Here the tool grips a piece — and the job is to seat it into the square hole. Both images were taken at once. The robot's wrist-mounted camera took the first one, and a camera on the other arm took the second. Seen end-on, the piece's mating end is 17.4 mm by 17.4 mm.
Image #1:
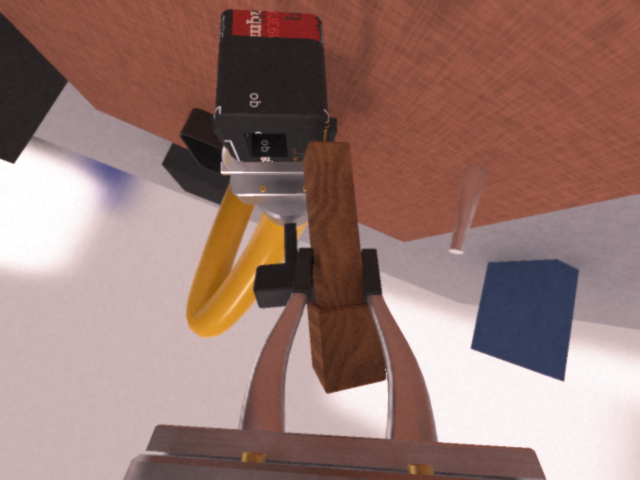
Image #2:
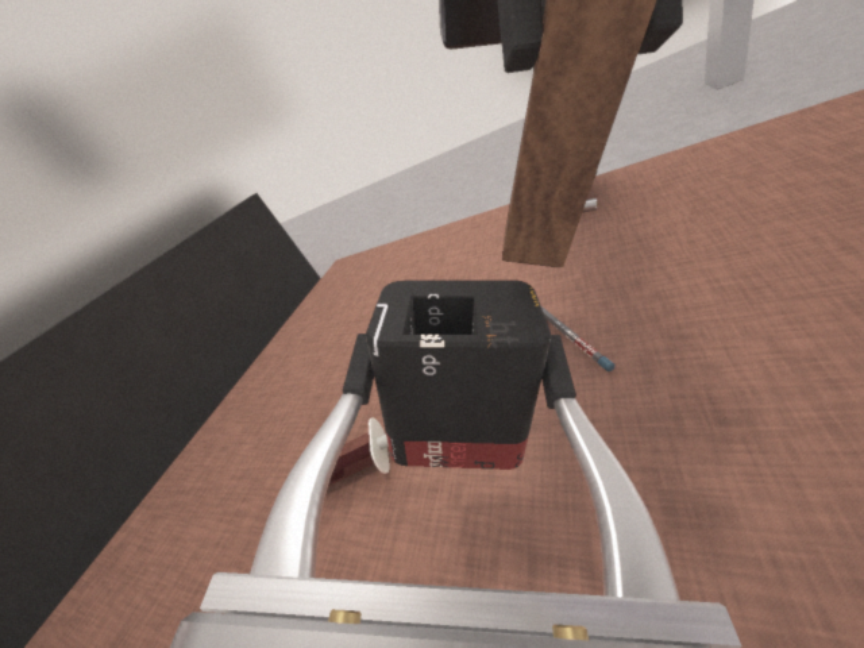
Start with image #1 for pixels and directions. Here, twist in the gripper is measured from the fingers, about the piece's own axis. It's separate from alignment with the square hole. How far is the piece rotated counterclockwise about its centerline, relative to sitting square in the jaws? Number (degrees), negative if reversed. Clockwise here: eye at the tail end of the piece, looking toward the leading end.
-17

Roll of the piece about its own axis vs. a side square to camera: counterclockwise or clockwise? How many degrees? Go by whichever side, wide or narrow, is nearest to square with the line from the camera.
17 degrees clockwise

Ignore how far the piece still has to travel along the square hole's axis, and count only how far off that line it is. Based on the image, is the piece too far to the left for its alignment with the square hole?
No

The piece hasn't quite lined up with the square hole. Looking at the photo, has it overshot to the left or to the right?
It has overshot to the right.

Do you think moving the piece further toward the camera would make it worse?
Yes

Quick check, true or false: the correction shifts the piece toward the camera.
False

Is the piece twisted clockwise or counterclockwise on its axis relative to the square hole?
Clockwise

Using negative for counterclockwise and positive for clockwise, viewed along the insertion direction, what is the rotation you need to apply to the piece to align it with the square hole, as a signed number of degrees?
-8°

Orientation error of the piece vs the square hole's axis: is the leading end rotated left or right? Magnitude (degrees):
3 degrees left

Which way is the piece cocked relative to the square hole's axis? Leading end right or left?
Left

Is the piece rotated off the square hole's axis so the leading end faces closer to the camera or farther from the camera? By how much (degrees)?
8 degrees closer

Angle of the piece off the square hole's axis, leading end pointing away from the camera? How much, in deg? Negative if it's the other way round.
-8
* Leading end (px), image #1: [324, 150]
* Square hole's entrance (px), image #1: [267, 147]
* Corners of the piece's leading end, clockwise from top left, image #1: [311, 140], [345, 142], [335, 157], [305, 157]
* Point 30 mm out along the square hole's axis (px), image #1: [267, 201]
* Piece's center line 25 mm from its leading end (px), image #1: [329, 204]
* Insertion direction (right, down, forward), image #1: [-0.05, -0.97, 0.22]
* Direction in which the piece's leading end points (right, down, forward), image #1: [-0.09, -0.99, 0.07]
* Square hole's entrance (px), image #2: [441, 313]
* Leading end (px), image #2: [531, 250]
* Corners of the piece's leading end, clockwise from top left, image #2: [507, 235], [555, 241], [557, 267], [505, 261]
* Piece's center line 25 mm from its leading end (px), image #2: [553, 164]
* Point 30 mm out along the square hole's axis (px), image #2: [438, 211]
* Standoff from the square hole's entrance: 12.6 mm
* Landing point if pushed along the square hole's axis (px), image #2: [525, 286]
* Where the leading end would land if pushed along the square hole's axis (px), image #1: [323, 126]
